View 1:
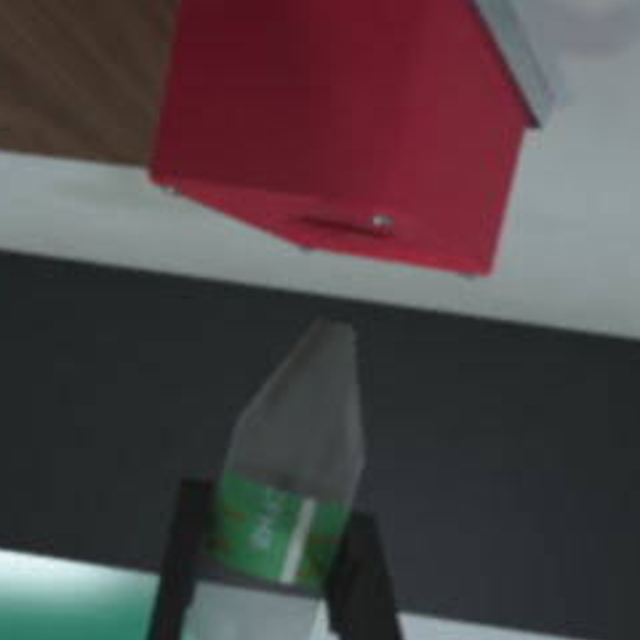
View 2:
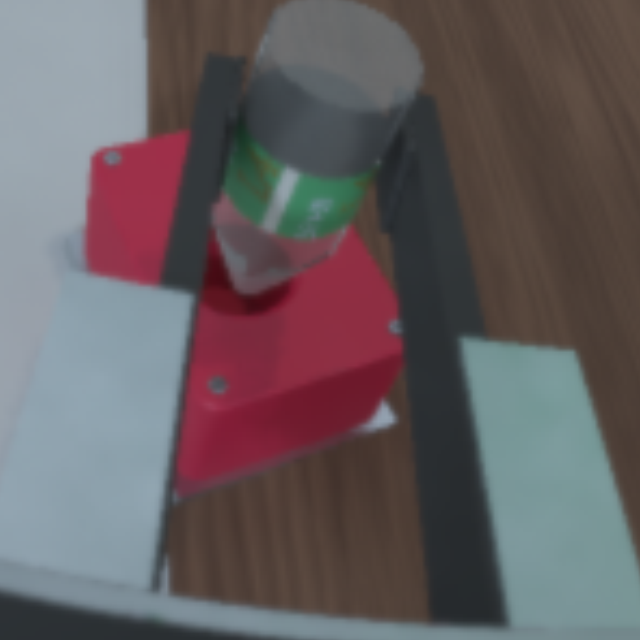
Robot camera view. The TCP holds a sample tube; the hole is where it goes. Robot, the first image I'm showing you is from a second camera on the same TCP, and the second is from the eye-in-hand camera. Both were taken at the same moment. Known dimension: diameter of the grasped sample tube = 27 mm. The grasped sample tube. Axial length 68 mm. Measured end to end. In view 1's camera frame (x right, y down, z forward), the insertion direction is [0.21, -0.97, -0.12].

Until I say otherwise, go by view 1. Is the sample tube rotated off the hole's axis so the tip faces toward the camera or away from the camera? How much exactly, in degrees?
Away, 1°

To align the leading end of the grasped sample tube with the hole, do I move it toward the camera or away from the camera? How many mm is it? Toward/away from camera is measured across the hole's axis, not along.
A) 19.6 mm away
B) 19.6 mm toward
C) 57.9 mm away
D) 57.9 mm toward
A

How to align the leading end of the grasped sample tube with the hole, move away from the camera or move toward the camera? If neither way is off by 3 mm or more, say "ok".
Away

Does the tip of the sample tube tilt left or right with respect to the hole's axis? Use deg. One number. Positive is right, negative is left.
+4

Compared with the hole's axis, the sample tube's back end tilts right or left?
Left
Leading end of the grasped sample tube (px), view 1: [336, 322]
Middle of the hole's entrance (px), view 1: [347, 233]
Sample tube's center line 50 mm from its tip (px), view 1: [267, 554]
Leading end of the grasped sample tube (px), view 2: [247, 281]
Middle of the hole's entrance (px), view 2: [238, 262]
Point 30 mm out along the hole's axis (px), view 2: [259, 182]
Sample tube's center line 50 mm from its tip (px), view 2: [314, 124]
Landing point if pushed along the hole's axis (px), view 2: [233, 331]
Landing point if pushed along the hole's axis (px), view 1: [357, 223]
